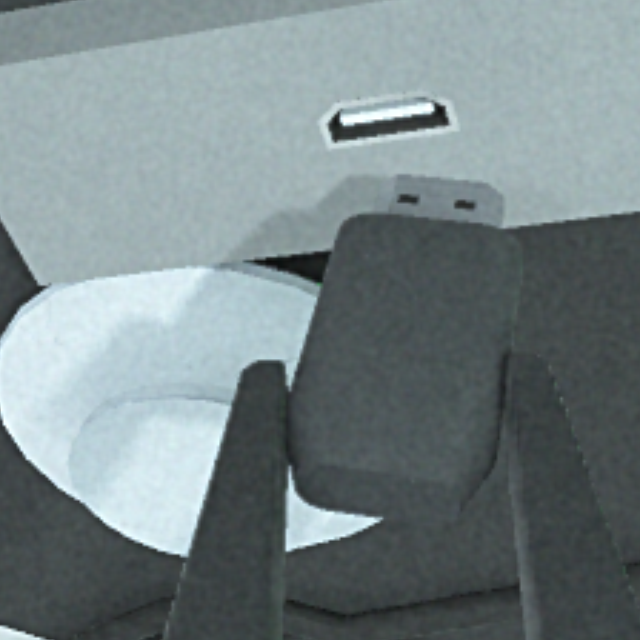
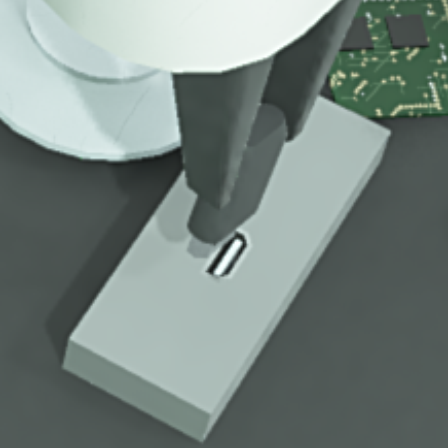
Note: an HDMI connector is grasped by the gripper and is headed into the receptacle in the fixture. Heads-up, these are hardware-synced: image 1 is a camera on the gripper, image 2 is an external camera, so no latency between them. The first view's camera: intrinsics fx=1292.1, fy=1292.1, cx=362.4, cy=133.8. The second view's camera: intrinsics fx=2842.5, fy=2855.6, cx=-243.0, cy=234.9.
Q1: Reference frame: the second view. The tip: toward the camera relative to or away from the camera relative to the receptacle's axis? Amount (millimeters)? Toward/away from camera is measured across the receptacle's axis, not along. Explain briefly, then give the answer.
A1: The second view: tip at (212, 241), receptacle at (228, 255)
The first view: tip at (442, 191), receptacle at (386, 118)
Let g be the gap along the axis, d the offset away from the second view's camera, and s the offset to the right in the second view
s ≈ -4.3 mm
In the second view it looks 1.9 mm out along the axis: 0.59 g + 0.81 d = 1.9
In the first view it looks 7.2 mm across the axis (right is positive): -0.83 d - 0.55 s = 7.2
Solving: g = 11.2 mm, d = -5.8 mm
Answer: 5.8 mm toward
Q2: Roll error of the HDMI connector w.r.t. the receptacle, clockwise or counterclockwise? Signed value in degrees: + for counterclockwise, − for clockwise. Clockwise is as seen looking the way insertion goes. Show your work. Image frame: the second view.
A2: Across its tip, its midline runs from (205, 235) to (220, 247)
Matched to the receptacle, that would run from (204, 237) to (221, 246)
So it's rolled about 13° clockwise
Answer: -13
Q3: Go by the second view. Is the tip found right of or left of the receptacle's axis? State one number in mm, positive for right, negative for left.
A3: -4.3
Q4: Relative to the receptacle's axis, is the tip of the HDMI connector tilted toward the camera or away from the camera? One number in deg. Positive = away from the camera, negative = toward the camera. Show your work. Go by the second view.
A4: If it were straight, the HDMI connector would be seen about 37° from end-on
It's seen about 41° from end-on
Its tail end leans 41 - 37 = 4° away from the camera, so its tip points toward the camera
Answer: -4
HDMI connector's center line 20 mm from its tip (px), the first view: (413, 323)
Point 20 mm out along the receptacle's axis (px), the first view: (371, 236)
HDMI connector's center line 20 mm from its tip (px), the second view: (234, 185)
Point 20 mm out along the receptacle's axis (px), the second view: (243, 204)
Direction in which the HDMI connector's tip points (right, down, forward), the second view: [-0.11, 0.62, 0.78]
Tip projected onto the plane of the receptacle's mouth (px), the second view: (204, 269)
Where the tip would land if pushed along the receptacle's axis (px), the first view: (446, 128)
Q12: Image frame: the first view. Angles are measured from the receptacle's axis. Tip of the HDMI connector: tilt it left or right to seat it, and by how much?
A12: Left by 6°
